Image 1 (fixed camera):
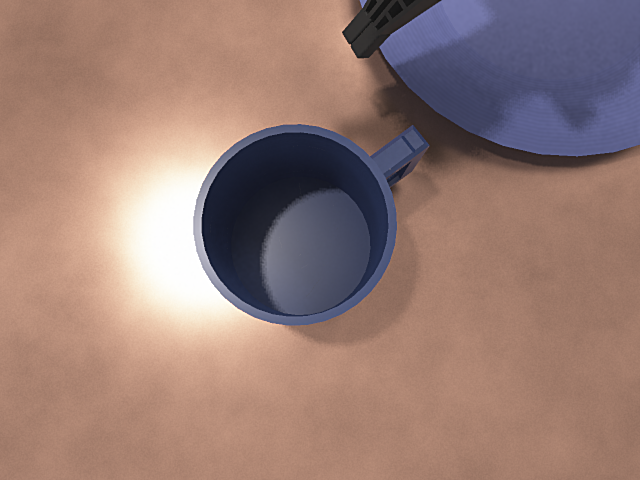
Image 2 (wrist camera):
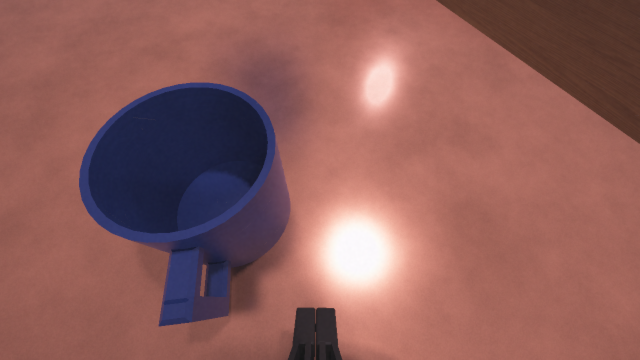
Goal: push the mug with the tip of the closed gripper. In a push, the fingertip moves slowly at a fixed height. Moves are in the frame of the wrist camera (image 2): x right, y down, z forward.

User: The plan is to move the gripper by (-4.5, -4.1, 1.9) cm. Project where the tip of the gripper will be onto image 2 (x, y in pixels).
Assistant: (221, 206)

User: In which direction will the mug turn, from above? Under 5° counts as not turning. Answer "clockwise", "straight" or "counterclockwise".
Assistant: straight

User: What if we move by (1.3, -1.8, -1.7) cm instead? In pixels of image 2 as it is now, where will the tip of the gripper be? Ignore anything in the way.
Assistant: (356, 291)

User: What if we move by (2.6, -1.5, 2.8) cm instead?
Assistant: (367, 255)

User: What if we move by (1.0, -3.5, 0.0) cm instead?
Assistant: (342, 226)

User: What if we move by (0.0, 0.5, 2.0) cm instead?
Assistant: (316, 302)

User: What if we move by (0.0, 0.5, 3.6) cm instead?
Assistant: (316, 288)

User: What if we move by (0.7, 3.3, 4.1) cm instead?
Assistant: (329, 334)

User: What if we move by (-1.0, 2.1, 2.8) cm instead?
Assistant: (297, 326)
